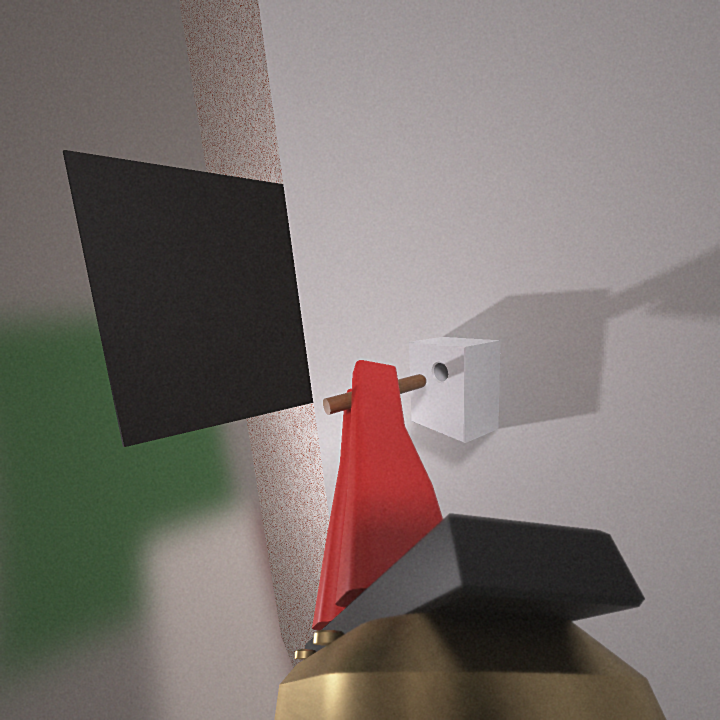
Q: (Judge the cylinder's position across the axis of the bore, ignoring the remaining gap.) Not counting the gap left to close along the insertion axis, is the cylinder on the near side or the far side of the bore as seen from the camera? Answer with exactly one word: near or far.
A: far

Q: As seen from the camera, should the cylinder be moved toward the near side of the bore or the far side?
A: near

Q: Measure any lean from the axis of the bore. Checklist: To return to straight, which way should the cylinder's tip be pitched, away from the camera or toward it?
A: The tip should be pitched 2° away from the camera.

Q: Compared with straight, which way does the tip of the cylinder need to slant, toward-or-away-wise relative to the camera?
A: Away from the camera

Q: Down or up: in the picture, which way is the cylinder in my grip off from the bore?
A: down

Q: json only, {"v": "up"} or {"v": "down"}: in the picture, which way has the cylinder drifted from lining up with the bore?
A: {"v": "down"}

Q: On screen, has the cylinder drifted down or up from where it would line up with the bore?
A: Down
